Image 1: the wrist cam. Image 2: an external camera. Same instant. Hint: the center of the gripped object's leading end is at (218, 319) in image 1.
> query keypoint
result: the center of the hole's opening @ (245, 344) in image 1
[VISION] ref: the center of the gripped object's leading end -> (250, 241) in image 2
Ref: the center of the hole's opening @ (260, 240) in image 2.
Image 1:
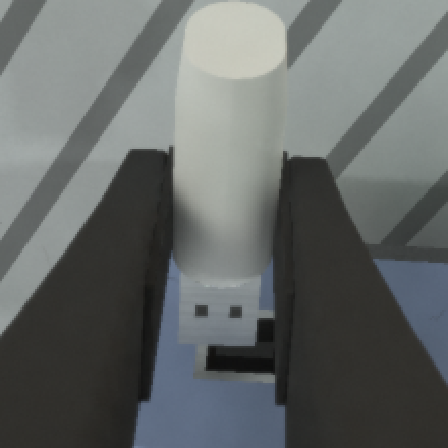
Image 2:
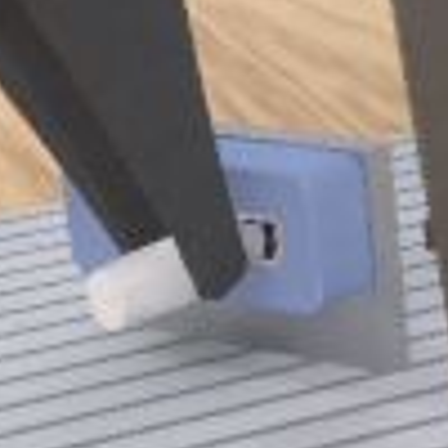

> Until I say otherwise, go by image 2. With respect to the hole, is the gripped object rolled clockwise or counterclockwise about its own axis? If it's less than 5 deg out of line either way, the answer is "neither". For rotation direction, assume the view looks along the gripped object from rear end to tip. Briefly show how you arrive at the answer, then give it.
Across its tip, its midline runs from (247, 223) to (252, 259)
Matched to the hole, that would run from (248, 223) to (252, 259)
So it's rolled about 2° counterclockwise
Final answer: neither
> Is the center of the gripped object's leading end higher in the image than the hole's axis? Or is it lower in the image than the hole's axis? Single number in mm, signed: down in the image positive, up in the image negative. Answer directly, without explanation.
-0.5
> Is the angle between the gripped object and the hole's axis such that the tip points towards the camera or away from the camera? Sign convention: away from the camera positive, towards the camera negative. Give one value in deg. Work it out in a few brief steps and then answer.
Tip at (250, 241)
30 mm back along its center line: (140, 286)
If it were straight, that would be at (140, 287)
The difference has a component of 0.0 px towards the camera
At about 3.58 px/mm, that's 0.0 / 3.58 = 0.0 mm
Its rear end leans asin(0.0 / 30) = 0° that way
Final answer: 0
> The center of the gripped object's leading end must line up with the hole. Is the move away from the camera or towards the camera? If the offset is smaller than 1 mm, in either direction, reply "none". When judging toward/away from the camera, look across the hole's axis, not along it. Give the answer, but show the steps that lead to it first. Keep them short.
Image 2: tip at (250, 241), hole at (260, 240)
Image 1: tip at (218, 319), hole at (245, 344)
Let g be the gap along the axis, d the offset away from image 2's camera, and s the offset downward in image 2
s ≈ -0.5 mm
In image 2 it looks 2.0 mm out along the axis: 0.72 g + 0.69 d = 2.0
In image 1 it looks -3.1 mm across the axis (right is positive): 0.92 d - 0.39 s = -3.1
Solving: g = 6.2 mm, d = -3.6 mm
Final answer: away
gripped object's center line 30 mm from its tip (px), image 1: (231, 111)
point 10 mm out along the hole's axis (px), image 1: (250, 284)
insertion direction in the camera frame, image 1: [-0.11, 0.81, 0.58]
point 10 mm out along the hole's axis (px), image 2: (226, 254)
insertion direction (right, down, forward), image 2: [0.64, -0.33, 0.70]
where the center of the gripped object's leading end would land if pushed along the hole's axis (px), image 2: (271, 232)
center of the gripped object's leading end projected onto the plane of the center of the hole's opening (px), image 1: (215, 356)
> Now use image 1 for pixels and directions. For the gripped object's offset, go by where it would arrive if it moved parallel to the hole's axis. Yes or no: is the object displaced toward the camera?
Yes
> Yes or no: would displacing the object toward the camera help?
No
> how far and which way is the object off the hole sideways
3.2 mm left
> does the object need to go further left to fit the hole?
no
